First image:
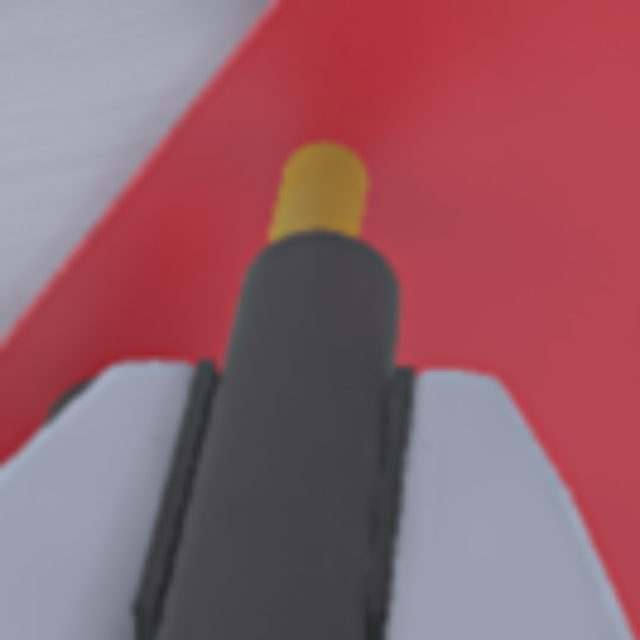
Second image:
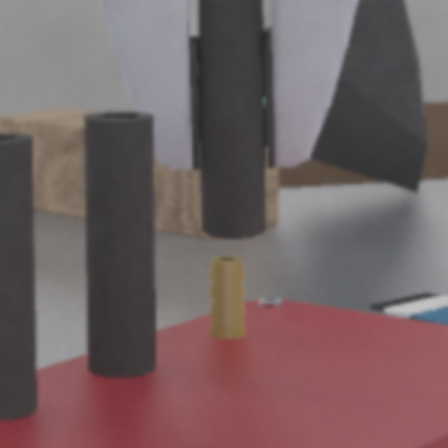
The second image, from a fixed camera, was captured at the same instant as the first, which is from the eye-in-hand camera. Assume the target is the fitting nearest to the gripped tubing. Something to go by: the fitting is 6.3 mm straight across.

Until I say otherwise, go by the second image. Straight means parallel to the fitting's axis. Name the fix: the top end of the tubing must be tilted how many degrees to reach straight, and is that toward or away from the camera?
3.8 degrees away from the camera

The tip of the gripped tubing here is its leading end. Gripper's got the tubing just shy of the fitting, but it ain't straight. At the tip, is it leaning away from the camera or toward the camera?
Away

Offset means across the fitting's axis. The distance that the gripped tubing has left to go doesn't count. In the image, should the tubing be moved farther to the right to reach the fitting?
No

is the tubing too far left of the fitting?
no
